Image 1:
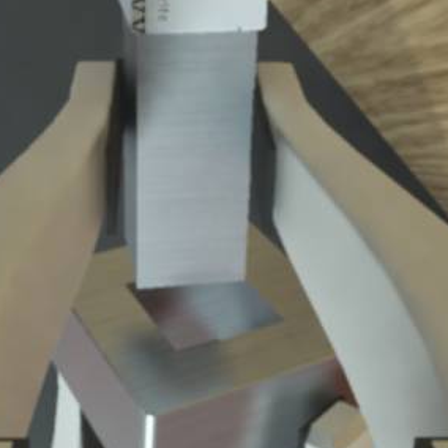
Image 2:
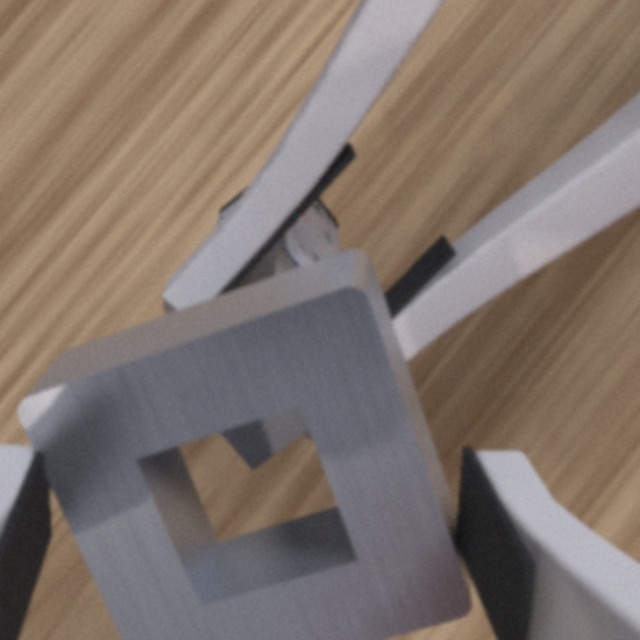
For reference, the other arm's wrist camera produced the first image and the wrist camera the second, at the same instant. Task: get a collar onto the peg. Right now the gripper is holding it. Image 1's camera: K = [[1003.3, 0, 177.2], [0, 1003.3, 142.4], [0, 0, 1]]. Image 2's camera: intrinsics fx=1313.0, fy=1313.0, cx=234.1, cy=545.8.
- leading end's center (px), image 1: (203, 302)
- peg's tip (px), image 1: (182, 256)
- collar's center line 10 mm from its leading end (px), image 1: (199, 347)
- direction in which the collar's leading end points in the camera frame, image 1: [0.05, -0.88, -0.46]
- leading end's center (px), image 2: (262, 452)
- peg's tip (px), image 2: (262, 388)
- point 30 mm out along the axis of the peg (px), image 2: (254, 464)
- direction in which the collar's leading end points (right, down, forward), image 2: [0.11, -0.43, 0.90]
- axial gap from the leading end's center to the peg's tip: 11 mm
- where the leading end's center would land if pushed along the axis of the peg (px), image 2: (264, 425)
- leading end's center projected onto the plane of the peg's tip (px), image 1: (204, 246)
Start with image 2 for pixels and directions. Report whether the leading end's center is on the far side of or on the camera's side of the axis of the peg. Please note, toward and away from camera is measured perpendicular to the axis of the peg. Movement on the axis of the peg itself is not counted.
far side
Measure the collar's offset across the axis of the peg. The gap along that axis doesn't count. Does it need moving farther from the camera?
No.
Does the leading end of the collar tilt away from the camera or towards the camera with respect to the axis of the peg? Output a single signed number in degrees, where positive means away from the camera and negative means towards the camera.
-2
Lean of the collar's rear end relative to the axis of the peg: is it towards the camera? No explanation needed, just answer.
no
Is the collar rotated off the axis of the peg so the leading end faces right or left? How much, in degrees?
3° right
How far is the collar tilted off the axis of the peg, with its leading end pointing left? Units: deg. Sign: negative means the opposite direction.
-3
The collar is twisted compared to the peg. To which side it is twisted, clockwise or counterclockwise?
Clockwise
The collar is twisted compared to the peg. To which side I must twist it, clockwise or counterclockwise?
Counterclockwise
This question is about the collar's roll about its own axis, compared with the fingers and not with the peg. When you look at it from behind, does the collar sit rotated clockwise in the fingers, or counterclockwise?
counterclockwise
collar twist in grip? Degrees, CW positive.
-22°
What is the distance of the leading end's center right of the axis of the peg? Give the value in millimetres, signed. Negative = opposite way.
1
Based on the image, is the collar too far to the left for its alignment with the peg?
No
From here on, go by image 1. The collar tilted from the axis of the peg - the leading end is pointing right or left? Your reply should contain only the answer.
right
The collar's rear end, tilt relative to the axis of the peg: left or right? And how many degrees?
2° left
